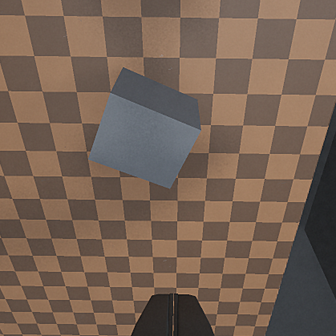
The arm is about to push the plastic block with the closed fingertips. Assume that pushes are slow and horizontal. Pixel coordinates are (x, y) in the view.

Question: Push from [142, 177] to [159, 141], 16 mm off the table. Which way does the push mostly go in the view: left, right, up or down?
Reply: up

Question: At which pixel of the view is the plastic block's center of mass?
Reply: [146, 127]

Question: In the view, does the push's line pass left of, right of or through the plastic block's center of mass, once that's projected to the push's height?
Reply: Right of it

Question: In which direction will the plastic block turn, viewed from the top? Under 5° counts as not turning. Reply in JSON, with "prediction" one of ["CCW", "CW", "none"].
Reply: {"prediction": "CCW"}
